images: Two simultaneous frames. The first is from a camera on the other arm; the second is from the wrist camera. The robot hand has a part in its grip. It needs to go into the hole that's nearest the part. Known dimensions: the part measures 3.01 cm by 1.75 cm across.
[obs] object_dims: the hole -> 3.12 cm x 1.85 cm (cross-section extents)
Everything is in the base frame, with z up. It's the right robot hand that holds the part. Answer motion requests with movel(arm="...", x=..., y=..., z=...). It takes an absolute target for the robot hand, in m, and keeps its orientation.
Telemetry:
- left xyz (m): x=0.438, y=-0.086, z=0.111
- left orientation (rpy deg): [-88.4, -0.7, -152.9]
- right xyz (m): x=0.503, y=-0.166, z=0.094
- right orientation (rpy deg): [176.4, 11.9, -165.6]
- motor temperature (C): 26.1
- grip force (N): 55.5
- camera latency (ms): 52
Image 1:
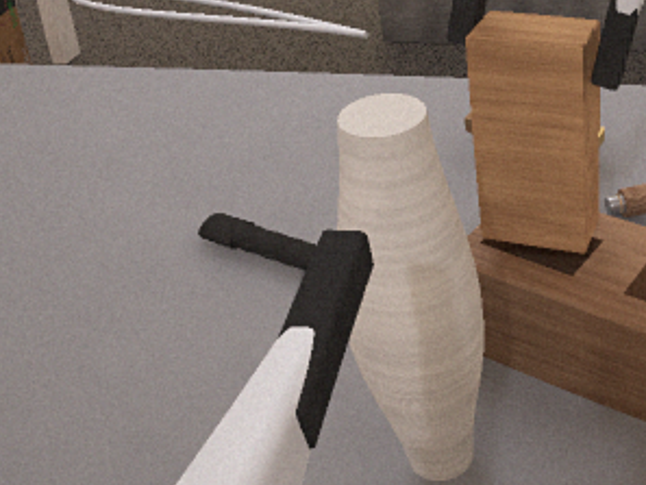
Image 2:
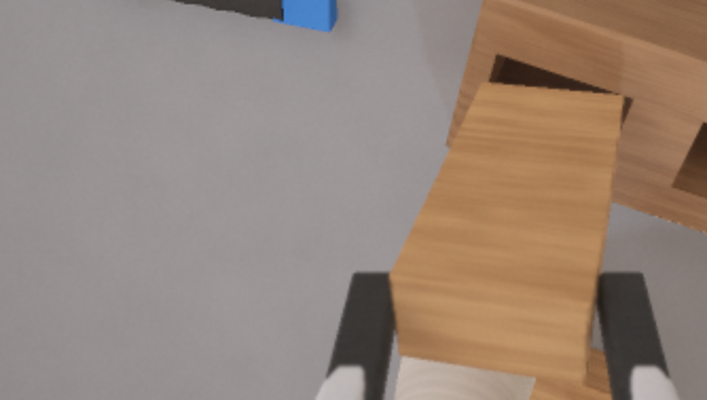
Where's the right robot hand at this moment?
x=0.503, y=-0.166, z=0.094
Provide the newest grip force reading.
55.5 N
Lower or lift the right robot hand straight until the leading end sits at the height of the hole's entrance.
movel(arm="right", x=0.503, y=-0.166, z=0.089)
